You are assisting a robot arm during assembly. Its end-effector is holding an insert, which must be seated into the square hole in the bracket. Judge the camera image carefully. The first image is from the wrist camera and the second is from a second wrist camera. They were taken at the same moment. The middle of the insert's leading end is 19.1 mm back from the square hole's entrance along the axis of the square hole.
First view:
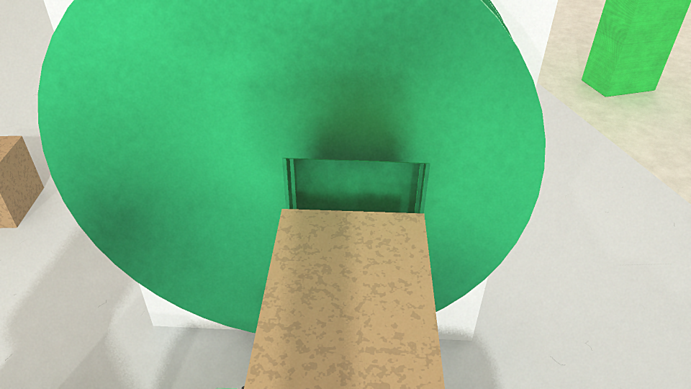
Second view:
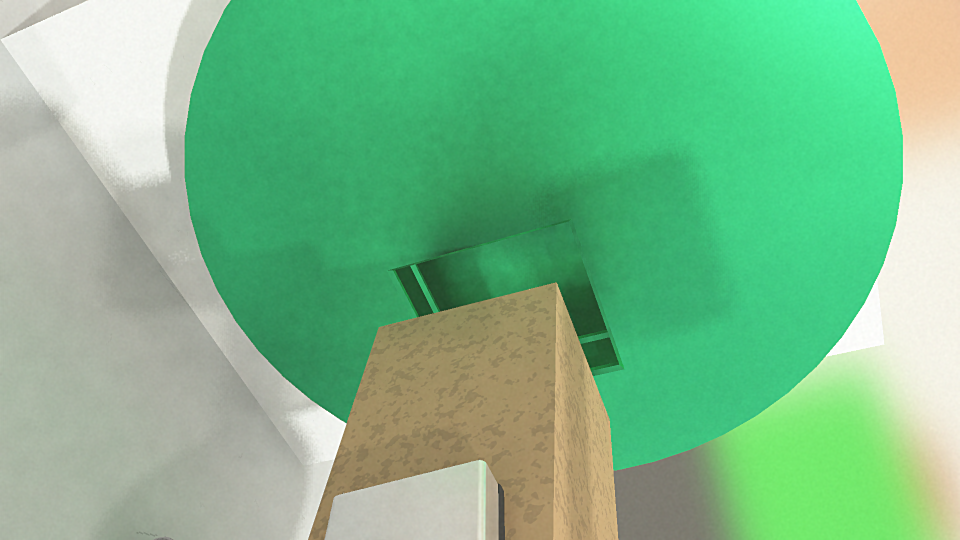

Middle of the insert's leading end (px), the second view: (497, 374)
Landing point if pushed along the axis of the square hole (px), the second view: (502, 322)
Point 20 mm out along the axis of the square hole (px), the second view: (504, 376)
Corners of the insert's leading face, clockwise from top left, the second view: (378, 327), (556, 282), (609, 419), (448, 451)
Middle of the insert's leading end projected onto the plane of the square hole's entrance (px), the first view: (353, 220)
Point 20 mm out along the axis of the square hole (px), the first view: (351, 259)
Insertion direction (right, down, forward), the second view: [0.09, -0.55, 0.83]
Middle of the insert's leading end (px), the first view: (351, 261)
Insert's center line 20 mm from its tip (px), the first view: (349, 313)
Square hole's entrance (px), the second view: (509, 321)

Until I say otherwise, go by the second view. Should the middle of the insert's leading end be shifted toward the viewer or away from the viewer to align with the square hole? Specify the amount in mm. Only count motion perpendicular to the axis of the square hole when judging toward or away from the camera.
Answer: 0.6 mm toward
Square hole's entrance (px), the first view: (354, 217)

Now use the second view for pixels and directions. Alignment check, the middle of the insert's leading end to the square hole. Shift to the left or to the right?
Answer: Right

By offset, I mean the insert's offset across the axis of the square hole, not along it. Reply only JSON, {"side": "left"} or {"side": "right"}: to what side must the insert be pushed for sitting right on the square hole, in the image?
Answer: {"side": "right"}
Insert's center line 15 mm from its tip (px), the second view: (492, 423)

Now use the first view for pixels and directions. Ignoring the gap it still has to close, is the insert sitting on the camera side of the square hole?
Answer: No

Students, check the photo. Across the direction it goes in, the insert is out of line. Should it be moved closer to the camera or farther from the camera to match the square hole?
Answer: Closer

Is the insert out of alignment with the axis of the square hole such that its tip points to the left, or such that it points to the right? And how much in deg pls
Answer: 1 degree left

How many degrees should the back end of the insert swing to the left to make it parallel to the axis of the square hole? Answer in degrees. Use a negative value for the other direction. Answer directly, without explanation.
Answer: 1
